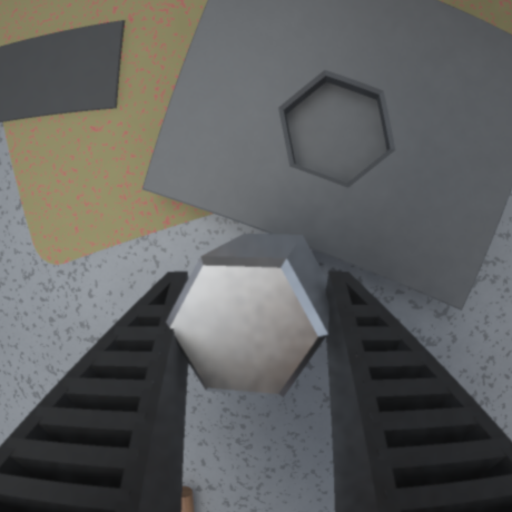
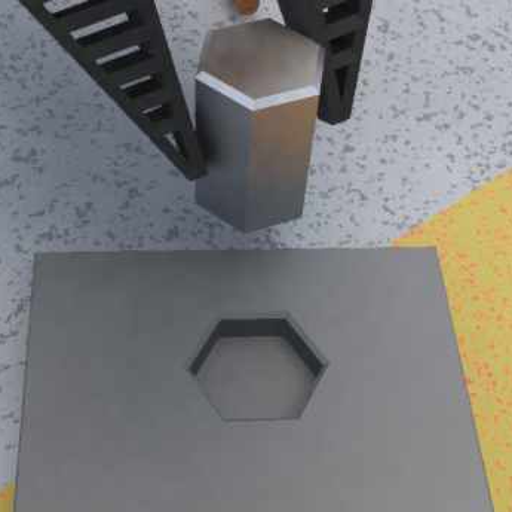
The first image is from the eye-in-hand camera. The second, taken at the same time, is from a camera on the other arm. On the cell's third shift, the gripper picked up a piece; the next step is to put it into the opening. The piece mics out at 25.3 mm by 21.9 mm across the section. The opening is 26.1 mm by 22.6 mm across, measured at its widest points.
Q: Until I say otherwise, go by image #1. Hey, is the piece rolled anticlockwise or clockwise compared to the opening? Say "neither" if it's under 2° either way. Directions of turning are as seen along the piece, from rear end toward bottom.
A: anticlockwise
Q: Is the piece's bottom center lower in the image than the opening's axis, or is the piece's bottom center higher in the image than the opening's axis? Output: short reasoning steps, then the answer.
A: Bottom at [273, 282], opening at [336, 127]
Gap along the axis ≈ 7.1 mm
Pushed straight in, it lands at [277, 276]
Its miss has a component of 152.1 px toward the bottom of the picture
Scale that way ≈ 4.32 px/mm
Offset = 152.1 / 4.32 = 35.2 mm
=> lower
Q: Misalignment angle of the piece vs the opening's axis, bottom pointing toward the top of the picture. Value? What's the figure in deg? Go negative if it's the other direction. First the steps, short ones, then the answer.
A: Bottom at [273, 282]
30 mm back along its center line: [246, 323]
If it were straight, that would be at [247, 321]
The difference has a component of 2.1 px toward the bottom of the picture
At about 6.13 px/mm, that's 2.1 / 6.13 = 0.3 mm
Its rear end leans asin(0.3 / 30) = 1° that way, so its bottom points toward the top of the picture
=> +1
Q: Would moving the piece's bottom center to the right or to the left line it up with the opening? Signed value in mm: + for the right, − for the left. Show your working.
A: Bottom at [273, 282], opening at [336, 127]
Gap along the axis ≈ 7.1 mm
Pushed straight in, it lands at [277, 276]
Its miss has a component of 58.5 px to the left
Scale that way ≈ 4.35 px/mm
Offset = 58.5 / 4.35 = 13.4 mm
=> +13.4
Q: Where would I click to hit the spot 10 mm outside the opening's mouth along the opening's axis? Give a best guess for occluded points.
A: [337, 120]
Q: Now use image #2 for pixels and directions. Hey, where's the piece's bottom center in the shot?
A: [252, 192]
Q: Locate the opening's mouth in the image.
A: [256, 364]
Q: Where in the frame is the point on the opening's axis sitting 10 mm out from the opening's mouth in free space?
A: [260, 335]
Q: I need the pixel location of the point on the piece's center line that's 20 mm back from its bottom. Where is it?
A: [257, 118]
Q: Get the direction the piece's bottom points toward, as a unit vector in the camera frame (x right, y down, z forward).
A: [-0.06, 0.55, 0.84]
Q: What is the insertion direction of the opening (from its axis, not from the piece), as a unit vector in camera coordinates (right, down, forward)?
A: [-0.06, 0.54, 0.84]
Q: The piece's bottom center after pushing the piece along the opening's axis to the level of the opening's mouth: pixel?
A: [250, 215]
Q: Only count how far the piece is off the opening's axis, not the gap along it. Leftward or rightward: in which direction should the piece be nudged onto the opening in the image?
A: Rightward
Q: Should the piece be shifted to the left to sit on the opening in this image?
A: No
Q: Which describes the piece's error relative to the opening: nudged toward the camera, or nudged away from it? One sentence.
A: It's nudged away from the camera.
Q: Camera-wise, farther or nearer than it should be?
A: Farther
